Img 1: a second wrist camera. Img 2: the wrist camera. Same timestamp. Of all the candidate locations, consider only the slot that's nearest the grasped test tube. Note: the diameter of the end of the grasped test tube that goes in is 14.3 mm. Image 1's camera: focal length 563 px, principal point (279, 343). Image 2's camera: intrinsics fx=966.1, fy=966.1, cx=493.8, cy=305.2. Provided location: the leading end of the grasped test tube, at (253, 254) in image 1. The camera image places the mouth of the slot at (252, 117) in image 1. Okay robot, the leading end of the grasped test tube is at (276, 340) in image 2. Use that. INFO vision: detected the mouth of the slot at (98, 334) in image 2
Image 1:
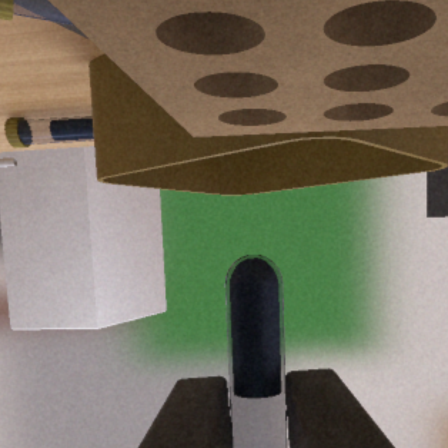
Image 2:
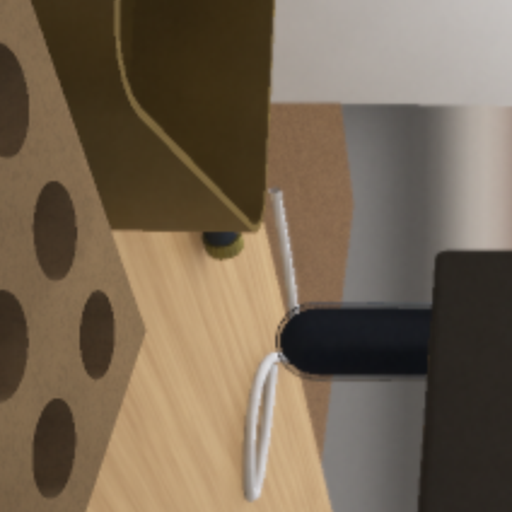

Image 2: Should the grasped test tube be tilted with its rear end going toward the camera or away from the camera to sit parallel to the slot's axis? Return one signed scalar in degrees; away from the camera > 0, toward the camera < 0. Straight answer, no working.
0
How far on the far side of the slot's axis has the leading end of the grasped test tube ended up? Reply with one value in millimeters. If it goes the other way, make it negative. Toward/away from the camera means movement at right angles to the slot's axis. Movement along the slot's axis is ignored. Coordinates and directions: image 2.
0.5
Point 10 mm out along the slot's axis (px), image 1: (253, 161)
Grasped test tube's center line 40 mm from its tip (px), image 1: (258, 414)
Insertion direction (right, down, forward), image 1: [-0.03, -0.99, -0.15]
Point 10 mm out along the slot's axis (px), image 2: (154, 335)
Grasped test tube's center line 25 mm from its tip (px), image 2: (415, 342)
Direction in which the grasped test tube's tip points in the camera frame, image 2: [-1.00, -0.01, -0.02]
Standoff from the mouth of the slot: 31.8 mm
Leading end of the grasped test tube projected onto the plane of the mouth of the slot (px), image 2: (99, 338)
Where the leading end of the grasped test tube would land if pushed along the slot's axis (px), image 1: (248, 117)
